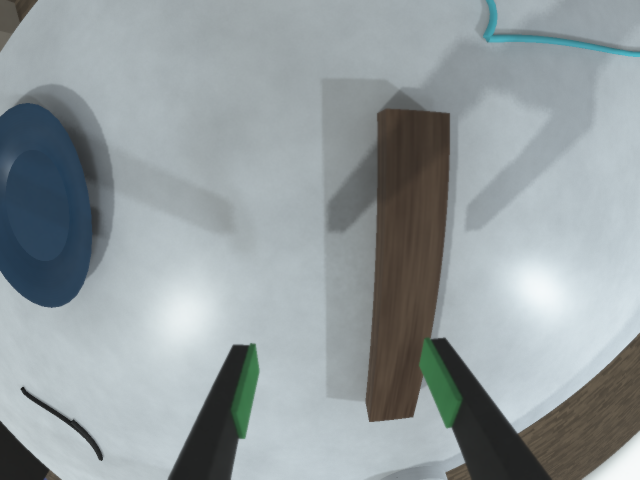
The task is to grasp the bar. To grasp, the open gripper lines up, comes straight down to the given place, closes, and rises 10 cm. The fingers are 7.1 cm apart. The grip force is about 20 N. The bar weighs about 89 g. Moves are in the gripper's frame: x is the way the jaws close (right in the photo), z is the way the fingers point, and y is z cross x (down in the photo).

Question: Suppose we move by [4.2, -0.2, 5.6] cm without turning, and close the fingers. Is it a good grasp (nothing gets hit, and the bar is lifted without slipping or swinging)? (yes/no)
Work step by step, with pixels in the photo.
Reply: Open fingertips: [344, 293] and [456, 287]
Their height above the table: 0.9 cm
Way in: clear.
The fingers overlap it by 1.2 cm from their tips.
Width at the pads: 3.3 cm
Once gripped, the pads press on it head-on.
Weight: about 89 g
Center of mass: [404, 293], 0.1 cm horizontally from the middle of where it's gripped
The pads can hold that.
Answer: yes

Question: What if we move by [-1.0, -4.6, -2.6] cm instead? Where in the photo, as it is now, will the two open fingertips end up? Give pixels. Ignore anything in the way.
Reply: [195, 289] and [436, 285]

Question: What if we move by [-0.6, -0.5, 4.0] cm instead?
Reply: [257, 303] and [389, 301]
